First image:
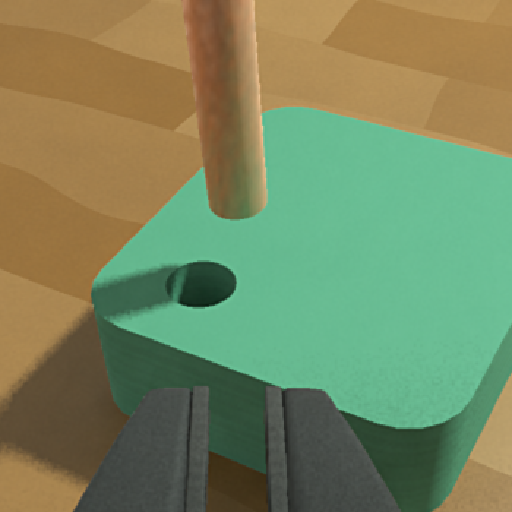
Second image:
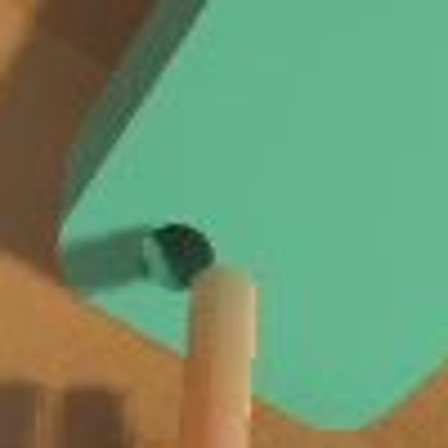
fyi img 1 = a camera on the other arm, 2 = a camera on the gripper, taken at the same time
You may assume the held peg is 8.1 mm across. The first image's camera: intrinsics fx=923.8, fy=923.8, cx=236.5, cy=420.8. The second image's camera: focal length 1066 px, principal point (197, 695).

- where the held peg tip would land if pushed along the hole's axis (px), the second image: (222, 237)
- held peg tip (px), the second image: (222, 292)
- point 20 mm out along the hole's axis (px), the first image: (189, 163)
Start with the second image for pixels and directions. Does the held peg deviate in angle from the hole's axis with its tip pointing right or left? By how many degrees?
2° right
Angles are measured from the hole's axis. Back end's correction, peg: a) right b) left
a
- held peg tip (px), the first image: (237, 200)
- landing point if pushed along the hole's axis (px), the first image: (241, 265)
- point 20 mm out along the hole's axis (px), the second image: (172, 359)
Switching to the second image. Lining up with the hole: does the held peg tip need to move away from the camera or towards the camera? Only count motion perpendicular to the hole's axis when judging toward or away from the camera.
away
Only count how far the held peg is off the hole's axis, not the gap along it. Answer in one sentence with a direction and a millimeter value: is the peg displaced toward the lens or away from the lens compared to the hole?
It is displaced 3.3 mm toward the lens.
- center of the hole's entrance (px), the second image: (176, 258)
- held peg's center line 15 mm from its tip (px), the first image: (228, 104)
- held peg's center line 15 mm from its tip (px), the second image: (217, 377)
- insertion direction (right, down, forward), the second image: [0.01, -0.85, 0.53]
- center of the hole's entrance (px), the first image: (201, 283)
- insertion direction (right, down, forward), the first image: [0.04, 0.66, 0.75]
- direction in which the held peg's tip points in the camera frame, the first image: [0.08, 0.62, 0.78]
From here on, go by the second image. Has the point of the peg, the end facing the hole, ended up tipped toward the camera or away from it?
Toward the camera
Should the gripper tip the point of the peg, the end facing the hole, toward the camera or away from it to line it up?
Away from it
